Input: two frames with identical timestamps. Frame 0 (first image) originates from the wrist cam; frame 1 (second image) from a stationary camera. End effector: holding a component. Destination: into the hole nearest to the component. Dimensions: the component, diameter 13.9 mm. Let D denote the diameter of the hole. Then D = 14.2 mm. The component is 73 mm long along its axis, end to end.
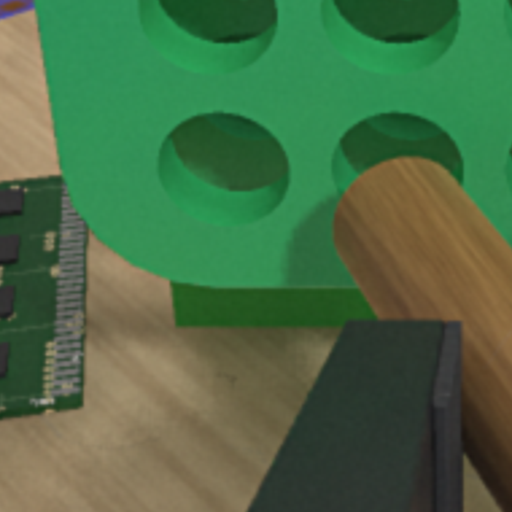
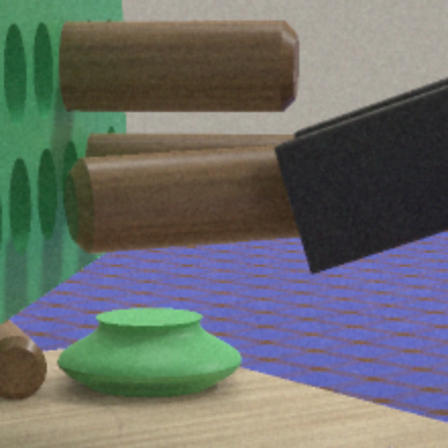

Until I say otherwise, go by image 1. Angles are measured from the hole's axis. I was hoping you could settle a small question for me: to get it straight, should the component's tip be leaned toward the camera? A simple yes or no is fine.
Yes

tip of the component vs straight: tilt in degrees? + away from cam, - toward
+6°

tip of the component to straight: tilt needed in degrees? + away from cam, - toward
-6°

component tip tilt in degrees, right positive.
-23
